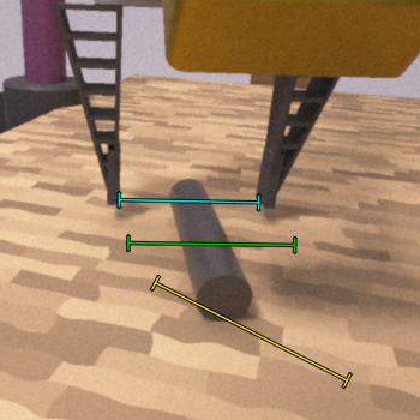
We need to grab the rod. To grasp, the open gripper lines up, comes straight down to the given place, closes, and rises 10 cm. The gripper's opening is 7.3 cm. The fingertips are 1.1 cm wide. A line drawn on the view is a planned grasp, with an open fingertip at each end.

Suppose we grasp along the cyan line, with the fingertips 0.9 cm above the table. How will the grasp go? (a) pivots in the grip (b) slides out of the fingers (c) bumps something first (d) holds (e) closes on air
d
